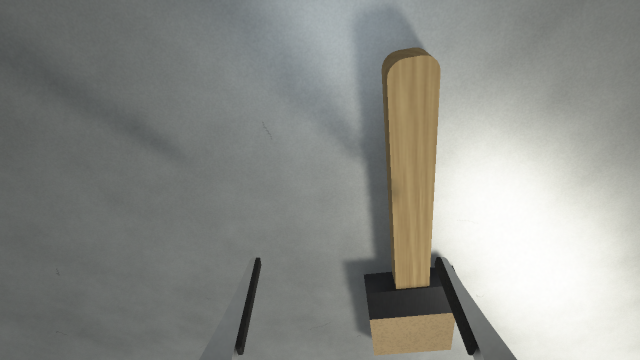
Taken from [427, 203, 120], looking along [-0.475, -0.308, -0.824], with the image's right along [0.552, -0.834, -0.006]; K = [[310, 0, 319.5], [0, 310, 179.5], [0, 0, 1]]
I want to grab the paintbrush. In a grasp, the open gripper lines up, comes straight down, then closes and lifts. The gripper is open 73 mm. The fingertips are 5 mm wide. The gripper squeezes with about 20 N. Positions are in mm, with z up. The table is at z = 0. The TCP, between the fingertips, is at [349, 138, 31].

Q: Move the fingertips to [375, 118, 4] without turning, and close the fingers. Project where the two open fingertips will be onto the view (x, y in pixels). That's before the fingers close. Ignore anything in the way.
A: [334, 201] and [489, 200]

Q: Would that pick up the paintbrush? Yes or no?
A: Yes
